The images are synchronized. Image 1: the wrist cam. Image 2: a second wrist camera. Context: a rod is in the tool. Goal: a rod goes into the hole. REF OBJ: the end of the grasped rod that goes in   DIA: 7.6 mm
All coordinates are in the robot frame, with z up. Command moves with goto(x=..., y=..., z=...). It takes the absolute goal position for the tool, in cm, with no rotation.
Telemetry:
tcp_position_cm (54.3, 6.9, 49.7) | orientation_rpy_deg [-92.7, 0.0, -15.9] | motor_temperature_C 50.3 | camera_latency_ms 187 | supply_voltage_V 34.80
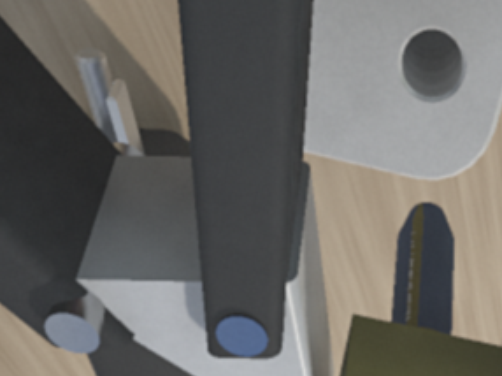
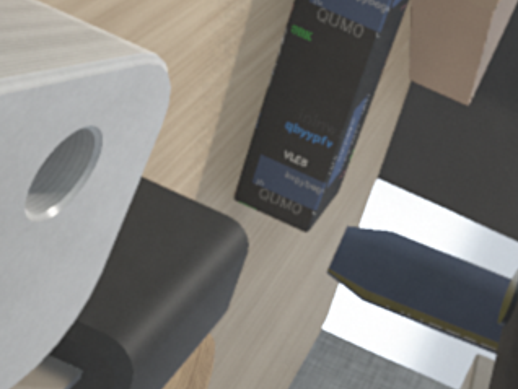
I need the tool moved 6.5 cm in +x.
goto(x=60.8, y=6.9, z=49.7)
